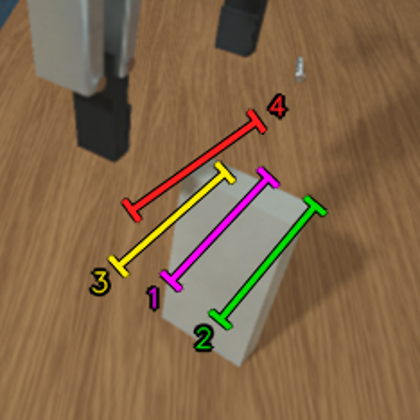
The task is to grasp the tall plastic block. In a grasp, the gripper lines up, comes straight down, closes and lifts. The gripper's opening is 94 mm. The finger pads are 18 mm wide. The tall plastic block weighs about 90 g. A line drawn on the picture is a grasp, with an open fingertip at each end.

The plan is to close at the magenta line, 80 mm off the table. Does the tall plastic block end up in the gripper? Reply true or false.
true
